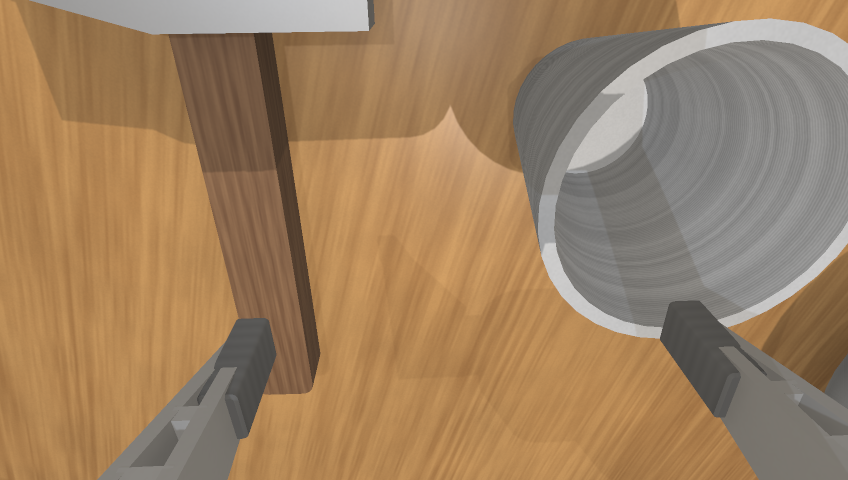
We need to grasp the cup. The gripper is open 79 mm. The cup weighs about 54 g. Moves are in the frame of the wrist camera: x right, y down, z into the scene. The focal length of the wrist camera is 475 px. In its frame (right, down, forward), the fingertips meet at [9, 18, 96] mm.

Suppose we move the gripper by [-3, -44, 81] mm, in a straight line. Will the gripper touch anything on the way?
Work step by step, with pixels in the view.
Path of the gripper's tip: [469, 328] to [440, 169]
Height above the table: 96 mm to 4 mm
After 57 mm, a finger hits the cup at [576, 220].
Answer: Yes
